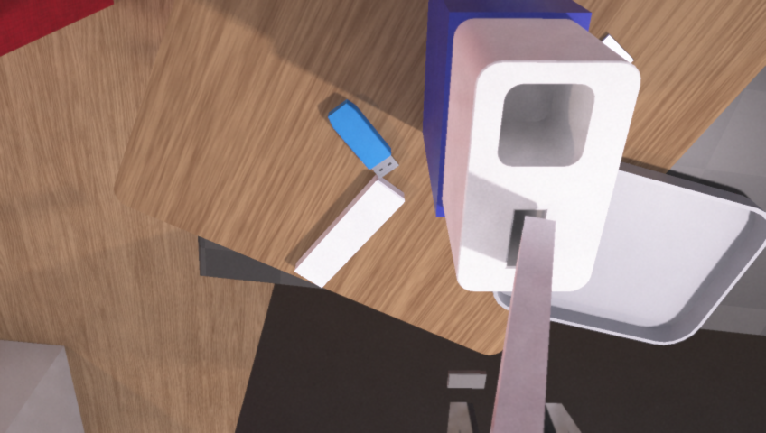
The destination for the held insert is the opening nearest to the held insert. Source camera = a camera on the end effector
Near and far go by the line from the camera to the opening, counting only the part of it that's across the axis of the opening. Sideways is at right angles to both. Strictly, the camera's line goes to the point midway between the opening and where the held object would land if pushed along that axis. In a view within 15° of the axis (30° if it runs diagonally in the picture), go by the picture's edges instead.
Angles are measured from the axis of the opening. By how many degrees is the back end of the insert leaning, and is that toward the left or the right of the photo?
15°, toward the left.
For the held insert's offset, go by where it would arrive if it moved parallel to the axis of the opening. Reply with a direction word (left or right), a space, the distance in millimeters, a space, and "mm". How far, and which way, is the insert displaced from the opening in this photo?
right 2 mm
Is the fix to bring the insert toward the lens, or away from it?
Toward the lens, 1 mm.
